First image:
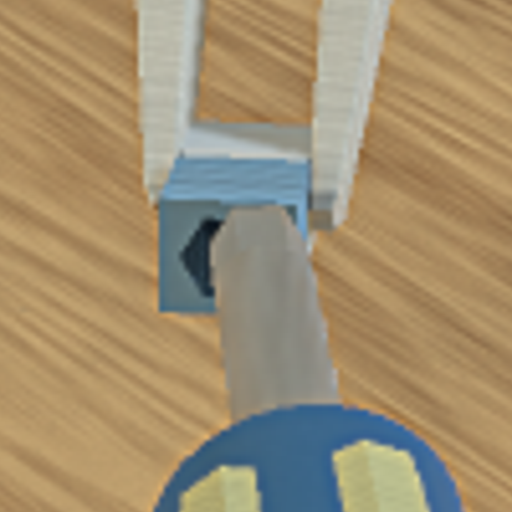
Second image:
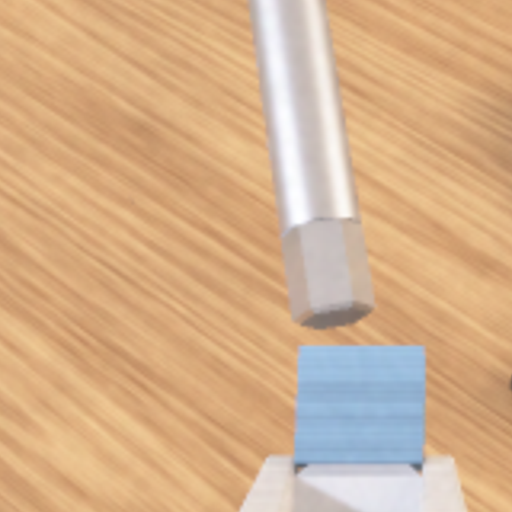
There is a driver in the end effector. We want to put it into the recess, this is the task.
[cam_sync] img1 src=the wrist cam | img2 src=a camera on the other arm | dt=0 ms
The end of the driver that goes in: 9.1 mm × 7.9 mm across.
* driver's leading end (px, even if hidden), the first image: [257, 241]
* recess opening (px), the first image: [228, 259]
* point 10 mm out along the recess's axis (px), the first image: [214, 301]
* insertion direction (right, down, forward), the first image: [-0.01, -0.32, 0.95]
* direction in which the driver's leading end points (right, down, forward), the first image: [-0.19, -0.39, 0.90]
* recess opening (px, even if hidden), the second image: [364, 355]
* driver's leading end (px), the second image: [334, 319]
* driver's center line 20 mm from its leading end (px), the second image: [309, 149]
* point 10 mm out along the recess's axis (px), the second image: [366, 265]
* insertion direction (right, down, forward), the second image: [0.00, 0.94, -0.34]
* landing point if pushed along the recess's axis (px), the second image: [333, 349]
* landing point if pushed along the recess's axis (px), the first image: [261, 228]
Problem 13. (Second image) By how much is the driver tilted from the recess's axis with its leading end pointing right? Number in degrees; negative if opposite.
10.2
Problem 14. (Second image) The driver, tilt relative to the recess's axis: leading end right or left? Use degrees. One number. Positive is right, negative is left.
10.2
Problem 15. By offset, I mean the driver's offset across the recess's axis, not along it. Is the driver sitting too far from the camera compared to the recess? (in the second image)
No
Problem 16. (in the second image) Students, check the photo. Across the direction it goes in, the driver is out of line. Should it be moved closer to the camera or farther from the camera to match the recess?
Farther
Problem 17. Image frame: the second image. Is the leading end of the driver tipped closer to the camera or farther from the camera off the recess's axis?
closer
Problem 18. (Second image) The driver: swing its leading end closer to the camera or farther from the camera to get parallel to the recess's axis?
farther
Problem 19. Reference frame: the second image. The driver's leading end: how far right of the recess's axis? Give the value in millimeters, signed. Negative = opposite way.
-3.3
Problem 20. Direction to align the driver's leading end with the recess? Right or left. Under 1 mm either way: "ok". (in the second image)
right
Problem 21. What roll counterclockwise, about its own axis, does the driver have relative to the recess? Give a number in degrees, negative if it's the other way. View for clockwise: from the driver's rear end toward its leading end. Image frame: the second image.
1.6
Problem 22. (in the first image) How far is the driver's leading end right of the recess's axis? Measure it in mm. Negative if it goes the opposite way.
2.2
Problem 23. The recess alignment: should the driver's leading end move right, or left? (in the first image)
left
